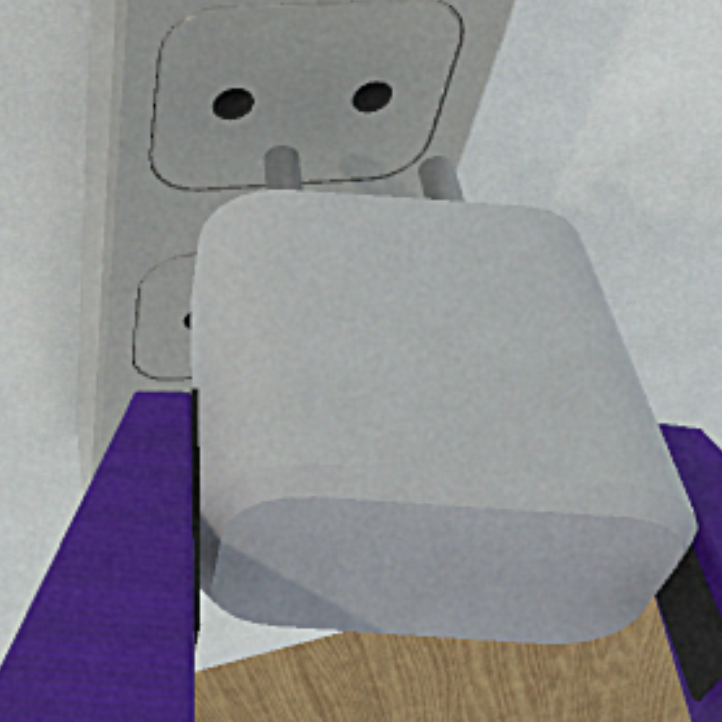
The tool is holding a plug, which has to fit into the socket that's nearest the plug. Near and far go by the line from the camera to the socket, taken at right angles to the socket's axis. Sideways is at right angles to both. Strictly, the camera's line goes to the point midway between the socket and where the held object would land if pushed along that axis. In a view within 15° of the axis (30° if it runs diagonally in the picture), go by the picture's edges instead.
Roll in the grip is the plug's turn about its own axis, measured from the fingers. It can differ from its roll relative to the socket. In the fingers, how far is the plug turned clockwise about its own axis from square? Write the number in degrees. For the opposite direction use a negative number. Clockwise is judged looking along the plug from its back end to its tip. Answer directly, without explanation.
0
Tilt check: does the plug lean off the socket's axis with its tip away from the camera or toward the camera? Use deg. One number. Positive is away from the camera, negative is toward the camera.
+6
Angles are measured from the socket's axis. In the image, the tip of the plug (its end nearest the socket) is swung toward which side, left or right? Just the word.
right
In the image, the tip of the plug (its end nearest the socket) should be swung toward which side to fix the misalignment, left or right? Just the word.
left
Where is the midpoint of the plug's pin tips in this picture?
(358, 161)
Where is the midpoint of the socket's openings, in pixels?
(303, 100)
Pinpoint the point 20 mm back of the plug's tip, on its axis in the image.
(383, 290)
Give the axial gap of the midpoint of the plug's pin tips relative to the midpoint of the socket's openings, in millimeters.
12.1 mm
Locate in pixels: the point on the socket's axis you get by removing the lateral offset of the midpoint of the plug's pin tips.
(329, 165)
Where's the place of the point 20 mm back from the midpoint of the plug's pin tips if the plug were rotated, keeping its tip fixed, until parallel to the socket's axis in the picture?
(414, 292)
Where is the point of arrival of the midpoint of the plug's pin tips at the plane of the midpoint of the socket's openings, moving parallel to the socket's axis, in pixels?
(330, 96)
